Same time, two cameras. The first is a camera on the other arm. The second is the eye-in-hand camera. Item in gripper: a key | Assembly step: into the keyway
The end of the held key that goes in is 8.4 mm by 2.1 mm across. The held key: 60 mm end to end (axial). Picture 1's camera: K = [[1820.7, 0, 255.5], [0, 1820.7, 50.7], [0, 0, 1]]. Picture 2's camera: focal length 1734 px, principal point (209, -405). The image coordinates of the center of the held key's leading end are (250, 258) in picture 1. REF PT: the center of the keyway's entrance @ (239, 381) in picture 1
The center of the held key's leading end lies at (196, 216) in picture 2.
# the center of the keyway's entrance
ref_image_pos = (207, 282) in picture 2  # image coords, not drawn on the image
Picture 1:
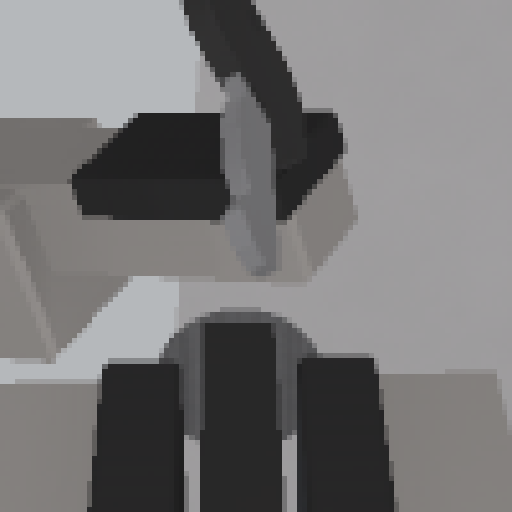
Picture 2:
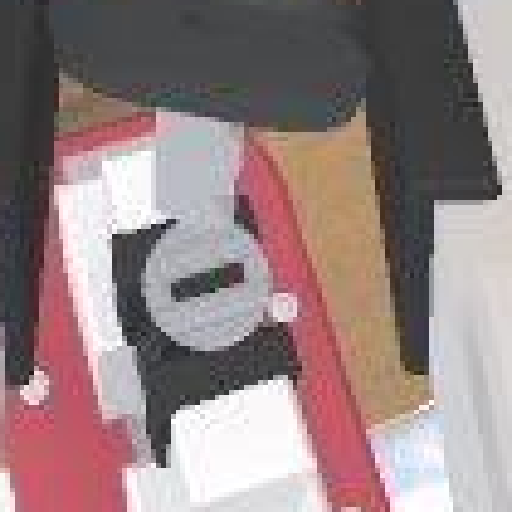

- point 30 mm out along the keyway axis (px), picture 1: (235, 204)
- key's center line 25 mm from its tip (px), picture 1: (246, 136)
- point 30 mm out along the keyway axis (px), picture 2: (215, 200)
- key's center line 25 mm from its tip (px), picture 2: (202, 134)
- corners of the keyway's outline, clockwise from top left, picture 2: (167, 283), (240, 260), (247, 281), (173, 304)
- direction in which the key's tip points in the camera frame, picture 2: [-0.03, 0.59, 0.81]
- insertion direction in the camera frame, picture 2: [-0.03, 0.59, 0.81]
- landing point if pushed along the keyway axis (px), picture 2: (192, 274)
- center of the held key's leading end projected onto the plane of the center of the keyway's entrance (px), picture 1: (255, 394)
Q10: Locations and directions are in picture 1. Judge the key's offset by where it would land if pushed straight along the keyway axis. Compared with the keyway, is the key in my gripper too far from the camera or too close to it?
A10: It's too far from the camera.
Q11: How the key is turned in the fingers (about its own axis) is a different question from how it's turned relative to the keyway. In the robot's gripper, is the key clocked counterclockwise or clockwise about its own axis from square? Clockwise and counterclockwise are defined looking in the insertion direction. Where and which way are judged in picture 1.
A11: clockwise
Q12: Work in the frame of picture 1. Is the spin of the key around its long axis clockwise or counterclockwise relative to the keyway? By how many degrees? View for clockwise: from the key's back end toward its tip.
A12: 27.2° clockwise
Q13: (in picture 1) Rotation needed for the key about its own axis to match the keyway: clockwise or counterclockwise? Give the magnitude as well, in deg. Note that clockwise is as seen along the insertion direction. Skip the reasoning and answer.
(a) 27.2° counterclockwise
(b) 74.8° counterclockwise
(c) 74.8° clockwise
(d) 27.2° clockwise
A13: a
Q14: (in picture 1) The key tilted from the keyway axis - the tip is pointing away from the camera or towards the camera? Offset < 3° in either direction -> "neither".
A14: neither
